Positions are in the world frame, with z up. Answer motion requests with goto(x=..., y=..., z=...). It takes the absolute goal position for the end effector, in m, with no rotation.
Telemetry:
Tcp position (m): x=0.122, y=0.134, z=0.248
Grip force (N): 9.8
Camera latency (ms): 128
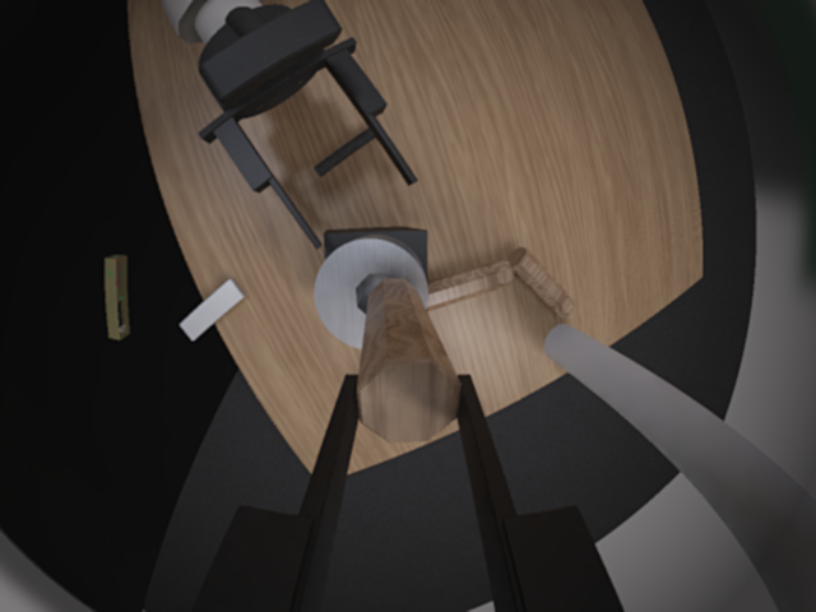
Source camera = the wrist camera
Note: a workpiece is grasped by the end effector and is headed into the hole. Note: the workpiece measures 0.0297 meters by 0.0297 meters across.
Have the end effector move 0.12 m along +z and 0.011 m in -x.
goto(x=0.111, y=0.134, z=0.368)

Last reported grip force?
9.8 N
